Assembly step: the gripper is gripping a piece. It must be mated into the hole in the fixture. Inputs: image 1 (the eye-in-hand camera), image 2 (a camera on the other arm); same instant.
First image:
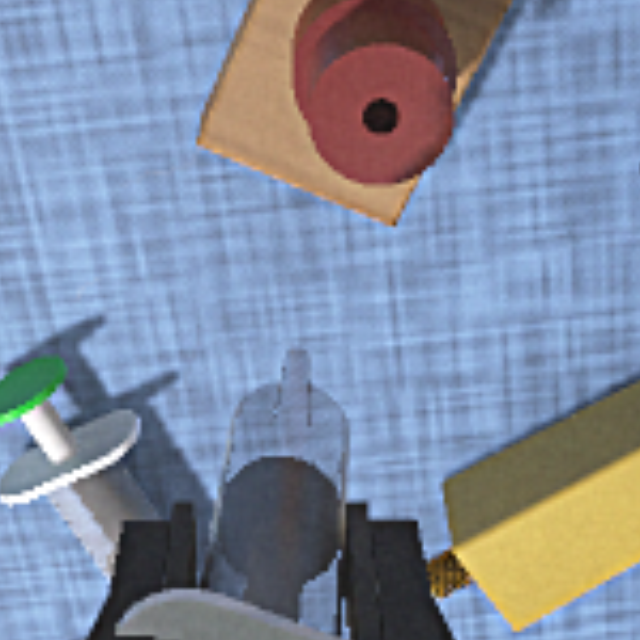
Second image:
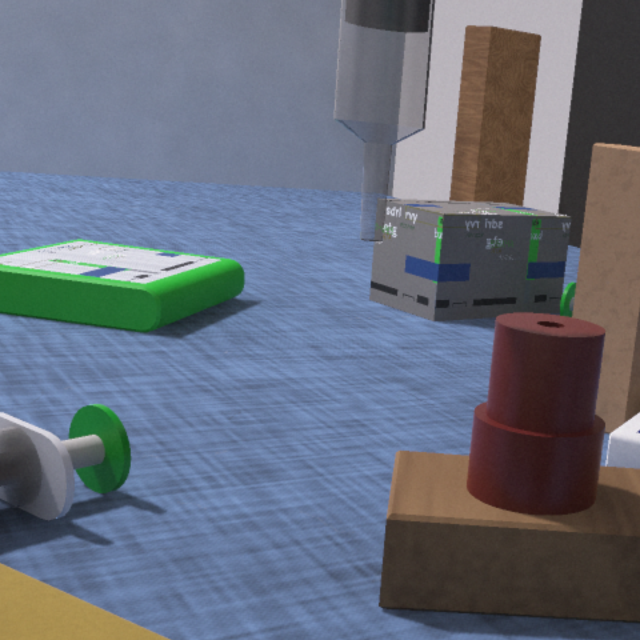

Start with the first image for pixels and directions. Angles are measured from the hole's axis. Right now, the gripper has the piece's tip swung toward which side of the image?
Right
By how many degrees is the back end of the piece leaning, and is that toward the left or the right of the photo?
3°, toward the left.
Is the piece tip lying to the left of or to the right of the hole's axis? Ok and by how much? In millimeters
12.5 mm left
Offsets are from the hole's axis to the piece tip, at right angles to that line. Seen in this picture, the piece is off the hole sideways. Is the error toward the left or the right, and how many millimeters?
Toward the left, 12.5 mm
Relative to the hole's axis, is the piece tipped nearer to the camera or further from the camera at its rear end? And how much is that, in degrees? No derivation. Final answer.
1° nearer
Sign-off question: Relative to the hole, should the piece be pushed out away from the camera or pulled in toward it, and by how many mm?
In toward the camera, 27.5 mm
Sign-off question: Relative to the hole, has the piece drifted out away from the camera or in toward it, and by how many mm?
Out away from the camera, 27.5 mm
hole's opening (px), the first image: [381, 117]
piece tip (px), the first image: [297, 360]
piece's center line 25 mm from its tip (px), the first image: [286, 465]
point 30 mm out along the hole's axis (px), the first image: [396, 211]
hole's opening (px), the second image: [550, 324]
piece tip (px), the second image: [371, 240]
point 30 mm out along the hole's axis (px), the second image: [572, 141]
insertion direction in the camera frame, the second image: [-0.12, 0.97, 0.22]
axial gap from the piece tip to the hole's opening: 11.1 mm
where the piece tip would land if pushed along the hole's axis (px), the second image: [365, 309]
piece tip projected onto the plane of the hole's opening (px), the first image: [297, 320]
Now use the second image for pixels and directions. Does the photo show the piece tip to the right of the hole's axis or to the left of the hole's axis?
left
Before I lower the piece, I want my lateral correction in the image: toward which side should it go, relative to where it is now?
The right.
